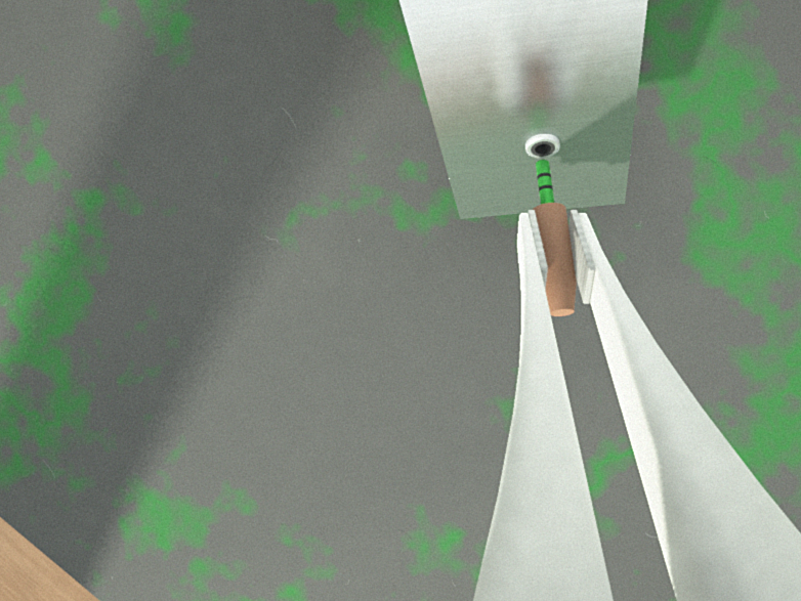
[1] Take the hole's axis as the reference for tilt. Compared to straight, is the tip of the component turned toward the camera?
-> Yes
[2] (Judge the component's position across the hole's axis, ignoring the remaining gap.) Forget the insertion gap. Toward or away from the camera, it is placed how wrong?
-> Too far away from the camera
